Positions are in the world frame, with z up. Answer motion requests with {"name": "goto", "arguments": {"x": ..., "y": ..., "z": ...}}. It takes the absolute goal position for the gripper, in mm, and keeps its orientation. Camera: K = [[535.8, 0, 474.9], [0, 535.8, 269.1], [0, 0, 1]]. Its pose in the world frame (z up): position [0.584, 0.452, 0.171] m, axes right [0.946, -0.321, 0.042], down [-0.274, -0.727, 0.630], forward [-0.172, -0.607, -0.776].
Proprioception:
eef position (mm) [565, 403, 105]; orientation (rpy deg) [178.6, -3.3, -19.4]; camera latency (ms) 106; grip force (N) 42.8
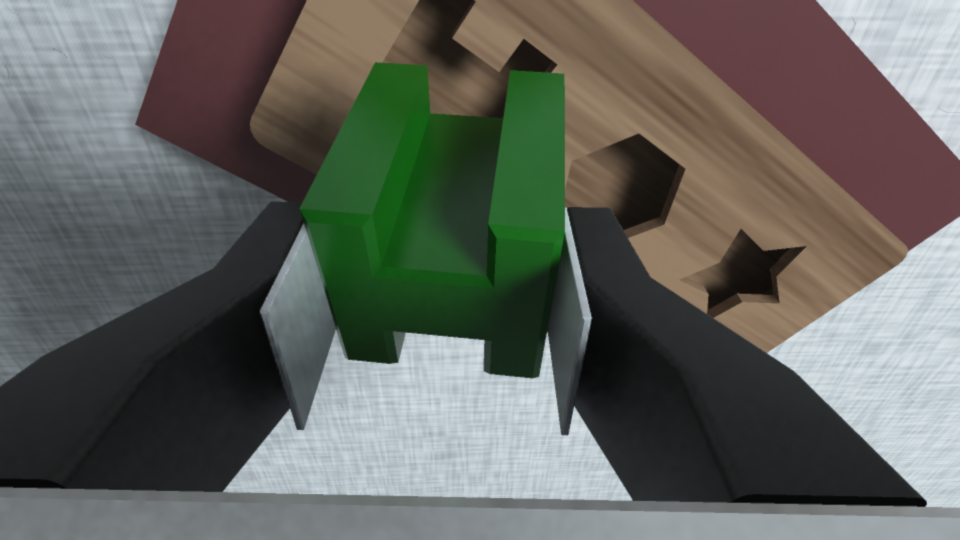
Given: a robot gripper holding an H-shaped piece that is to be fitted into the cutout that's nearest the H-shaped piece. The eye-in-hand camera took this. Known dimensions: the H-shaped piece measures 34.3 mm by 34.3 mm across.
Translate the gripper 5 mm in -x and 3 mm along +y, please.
{"name": "goto", "arguments": {"x": 560, "y": 406, "z": 105}}
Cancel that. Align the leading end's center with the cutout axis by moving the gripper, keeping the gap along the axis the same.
{"name": "goto", "arguments": {"x": 564, "y": 405, "z": 105}}
